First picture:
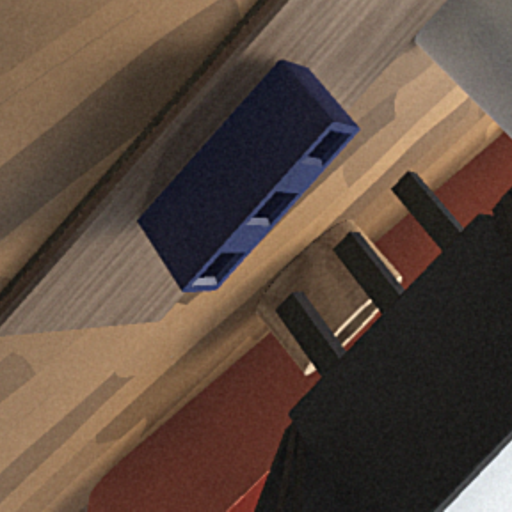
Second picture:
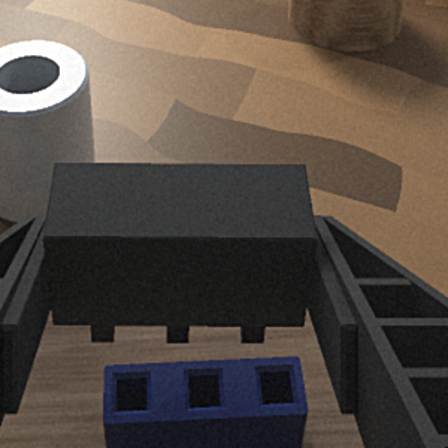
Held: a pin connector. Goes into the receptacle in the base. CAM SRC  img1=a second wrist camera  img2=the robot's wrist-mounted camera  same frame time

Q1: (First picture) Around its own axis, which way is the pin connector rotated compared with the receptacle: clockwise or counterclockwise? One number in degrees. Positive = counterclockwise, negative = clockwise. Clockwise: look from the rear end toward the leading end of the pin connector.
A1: -3
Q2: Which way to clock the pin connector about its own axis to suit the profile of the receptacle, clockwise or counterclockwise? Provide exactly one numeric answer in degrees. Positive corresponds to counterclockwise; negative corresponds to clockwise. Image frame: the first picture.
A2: 3
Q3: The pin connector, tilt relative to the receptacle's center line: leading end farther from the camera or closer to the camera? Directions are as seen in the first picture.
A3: closer
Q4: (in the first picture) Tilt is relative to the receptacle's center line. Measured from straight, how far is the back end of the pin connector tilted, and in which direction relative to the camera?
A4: 2°, away from the camera
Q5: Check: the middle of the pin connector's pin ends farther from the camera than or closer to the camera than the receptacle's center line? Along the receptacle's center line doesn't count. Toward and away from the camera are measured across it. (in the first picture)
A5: farther
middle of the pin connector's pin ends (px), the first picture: [346, 240]
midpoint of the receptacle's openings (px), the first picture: [272, 208]
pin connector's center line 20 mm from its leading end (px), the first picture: [437, 358]
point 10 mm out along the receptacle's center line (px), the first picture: [312, 262]
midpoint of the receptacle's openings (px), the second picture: [204, 388]
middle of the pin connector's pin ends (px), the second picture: [177, 332]
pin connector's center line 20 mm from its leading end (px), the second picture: [179, 255]
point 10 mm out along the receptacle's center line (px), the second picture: [205, 357]
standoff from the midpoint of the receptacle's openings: 9.9 mm
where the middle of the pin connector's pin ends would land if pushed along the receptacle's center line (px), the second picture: [177, 363]
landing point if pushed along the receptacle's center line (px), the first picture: [306, 189]
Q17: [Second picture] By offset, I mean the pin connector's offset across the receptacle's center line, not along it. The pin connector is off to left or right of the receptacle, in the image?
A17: Left
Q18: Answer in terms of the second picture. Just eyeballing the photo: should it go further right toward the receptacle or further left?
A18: It should go further right.
